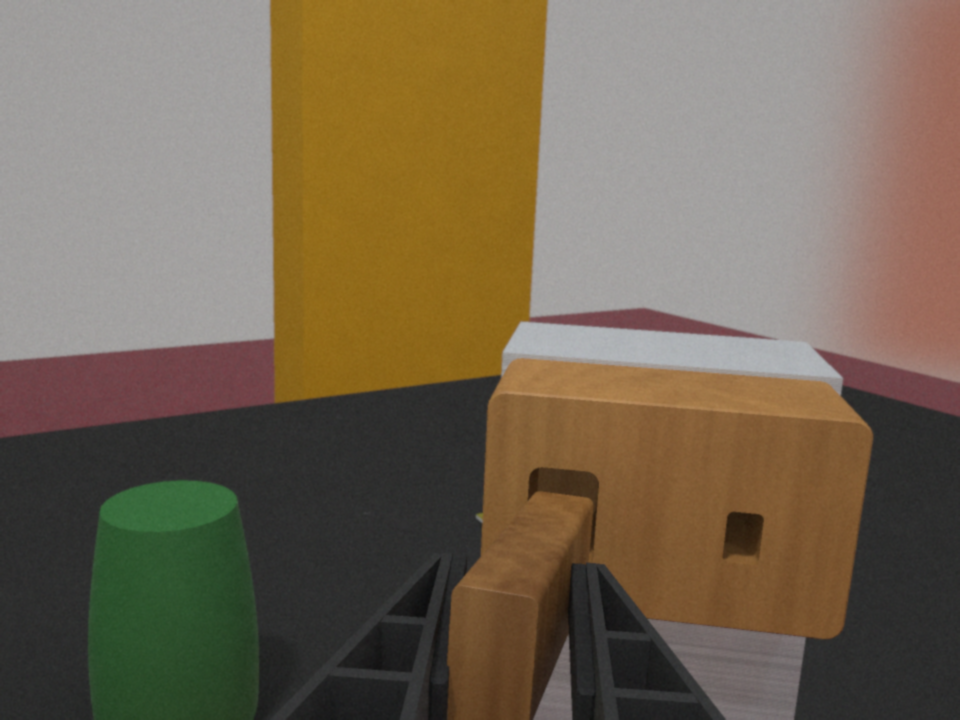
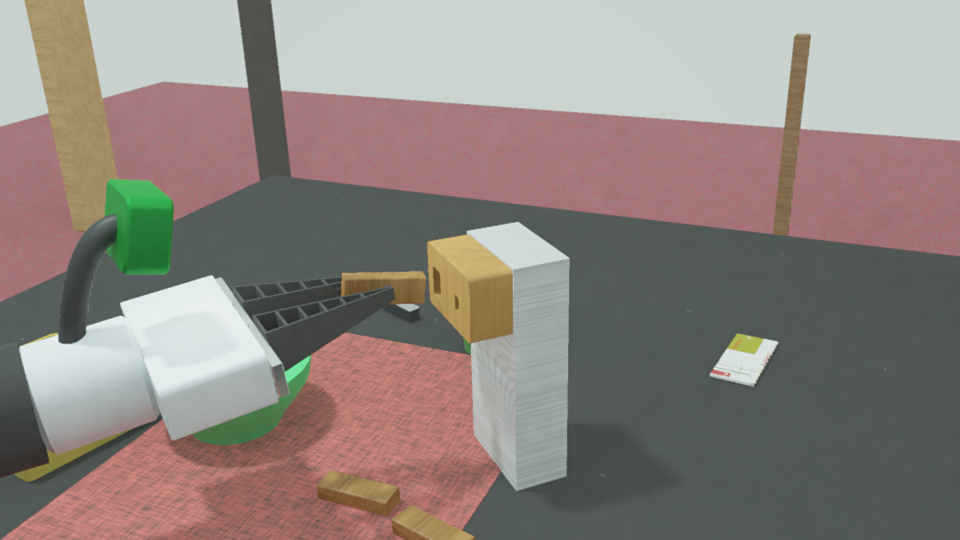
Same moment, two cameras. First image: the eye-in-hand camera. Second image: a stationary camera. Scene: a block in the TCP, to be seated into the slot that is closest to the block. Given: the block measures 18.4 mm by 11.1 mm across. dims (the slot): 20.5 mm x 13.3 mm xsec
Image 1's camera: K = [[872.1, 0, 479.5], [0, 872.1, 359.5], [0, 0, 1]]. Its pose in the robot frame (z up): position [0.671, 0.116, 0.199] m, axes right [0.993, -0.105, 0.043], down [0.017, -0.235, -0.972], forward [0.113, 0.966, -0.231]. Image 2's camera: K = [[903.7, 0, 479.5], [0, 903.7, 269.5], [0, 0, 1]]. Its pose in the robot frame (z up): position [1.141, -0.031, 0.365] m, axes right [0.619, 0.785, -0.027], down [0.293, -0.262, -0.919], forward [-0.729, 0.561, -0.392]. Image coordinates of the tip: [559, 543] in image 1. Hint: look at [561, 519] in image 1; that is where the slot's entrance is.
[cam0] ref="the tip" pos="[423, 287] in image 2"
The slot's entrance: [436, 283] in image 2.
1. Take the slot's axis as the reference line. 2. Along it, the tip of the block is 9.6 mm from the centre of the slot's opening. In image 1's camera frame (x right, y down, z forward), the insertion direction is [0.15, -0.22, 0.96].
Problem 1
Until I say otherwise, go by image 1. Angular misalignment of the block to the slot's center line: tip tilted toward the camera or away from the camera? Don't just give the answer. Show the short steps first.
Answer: If it were straight, the block would be seen about 25° from end-on
It's seen about 19° from end-on
Its rear end leans 25 - 19 = 6° toward the camera, so its tip points away from the camera
Final answer: Away
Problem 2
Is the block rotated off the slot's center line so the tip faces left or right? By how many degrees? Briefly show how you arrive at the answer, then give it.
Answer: Tip at [559, 543]
50 mm back along its center line: [491, 658]
If it were straight, that would be at [533, 712]
The difference has a component of 49.5 px left
At about 7.98 px/mm, that's 49.5 / 7.98 = 6.2 mm
Its rear end leans asin(6.2 / 50) = 7° that way, so its tip points right
Final answer: Right, 7°
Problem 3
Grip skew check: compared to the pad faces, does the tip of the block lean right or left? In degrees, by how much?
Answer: Right, 11°
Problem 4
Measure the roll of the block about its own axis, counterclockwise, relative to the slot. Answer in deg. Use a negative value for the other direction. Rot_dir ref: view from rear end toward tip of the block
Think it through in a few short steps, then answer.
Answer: Across its tip, its midline runs from [529, 539] to [589, 548]
Matched to the slot, that would run from [529, 539] to [589, 548]
So it's rolled about 0°
Final answer: 0
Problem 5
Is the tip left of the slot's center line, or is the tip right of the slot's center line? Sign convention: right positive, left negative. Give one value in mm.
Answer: 0.4
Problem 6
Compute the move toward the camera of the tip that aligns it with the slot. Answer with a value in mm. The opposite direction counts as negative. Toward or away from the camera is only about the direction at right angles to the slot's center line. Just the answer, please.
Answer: 0.5
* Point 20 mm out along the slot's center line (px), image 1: [553, 566]
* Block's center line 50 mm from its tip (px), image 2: [344, 289]
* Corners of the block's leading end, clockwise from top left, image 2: [422, 270], [426, 277], [424, 304], [420, 297]
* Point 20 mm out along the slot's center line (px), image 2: [407, 289]
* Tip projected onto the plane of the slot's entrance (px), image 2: [437, 284]
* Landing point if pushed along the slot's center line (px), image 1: [562, 522]
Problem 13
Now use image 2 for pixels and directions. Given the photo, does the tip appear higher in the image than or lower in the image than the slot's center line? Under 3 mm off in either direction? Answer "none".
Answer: none
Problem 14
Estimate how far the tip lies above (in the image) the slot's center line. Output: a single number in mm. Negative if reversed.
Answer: -0.6
